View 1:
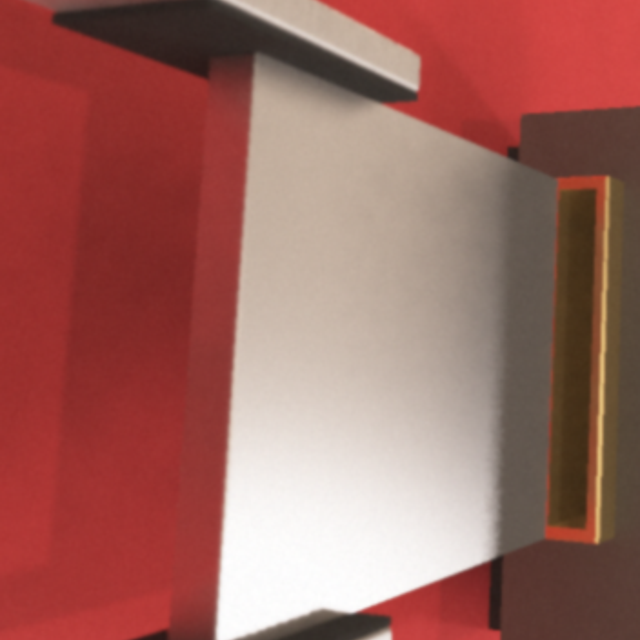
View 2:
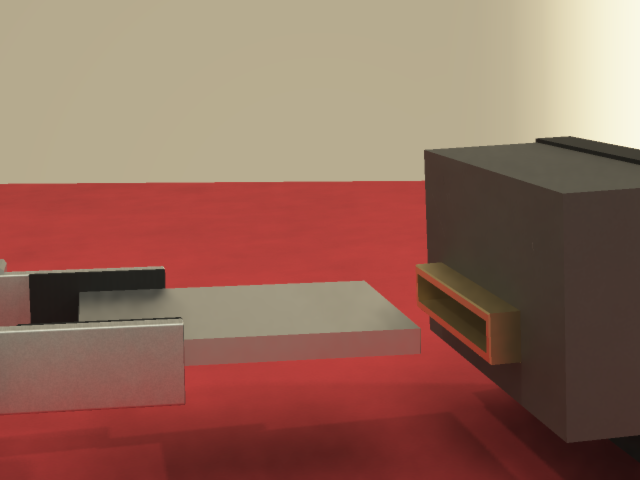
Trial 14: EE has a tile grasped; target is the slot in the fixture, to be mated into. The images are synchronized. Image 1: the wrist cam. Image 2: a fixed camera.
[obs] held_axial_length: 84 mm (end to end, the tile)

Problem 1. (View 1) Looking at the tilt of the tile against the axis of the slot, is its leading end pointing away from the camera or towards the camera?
away
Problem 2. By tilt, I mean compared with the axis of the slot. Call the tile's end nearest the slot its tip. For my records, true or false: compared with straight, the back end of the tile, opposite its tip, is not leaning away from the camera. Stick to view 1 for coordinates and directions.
True
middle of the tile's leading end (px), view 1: (535,355)
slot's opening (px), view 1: (572,355)
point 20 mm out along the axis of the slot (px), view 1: (525,354)
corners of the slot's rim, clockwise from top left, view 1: (559,189), (597,188), (586,530), (547,526)
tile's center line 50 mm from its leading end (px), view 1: (386,351)
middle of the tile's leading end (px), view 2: (390,313)
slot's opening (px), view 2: (448,309)
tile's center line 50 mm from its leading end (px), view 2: (208,322)
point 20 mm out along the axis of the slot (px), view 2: (378,316)
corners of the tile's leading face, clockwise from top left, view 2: (365,280), (421,328), (421,353), (365,301)
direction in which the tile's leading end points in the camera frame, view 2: [0.98, -0.03, 0.18]
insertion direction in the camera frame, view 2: [0.98, -0.08, 0.17]
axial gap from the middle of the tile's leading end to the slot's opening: 16.6 mm
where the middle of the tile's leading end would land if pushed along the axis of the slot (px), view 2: (449,308)
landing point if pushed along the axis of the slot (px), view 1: (574,356)
